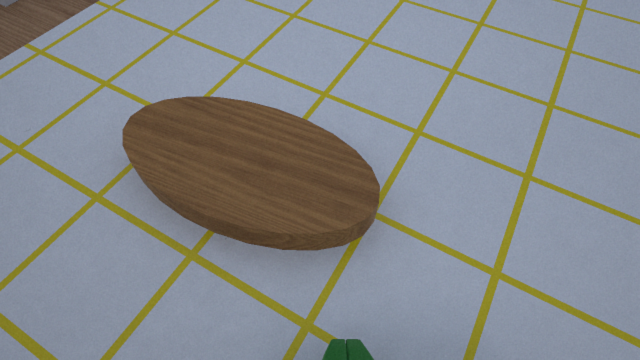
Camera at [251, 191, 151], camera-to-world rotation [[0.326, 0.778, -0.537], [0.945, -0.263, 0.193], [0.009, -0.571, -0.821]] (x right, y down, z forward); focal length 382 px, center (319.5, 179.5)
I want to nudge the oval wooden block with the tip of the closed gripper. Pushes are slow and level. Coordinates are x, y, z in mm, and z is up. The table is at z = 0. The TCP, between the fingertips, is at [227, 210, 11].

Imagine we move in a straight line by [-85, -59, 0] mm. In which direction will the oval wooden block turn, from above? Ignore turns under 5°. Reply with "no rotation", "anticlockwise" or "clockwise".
no rotation

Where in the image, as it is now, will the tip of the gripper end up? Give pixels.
[149, 193]
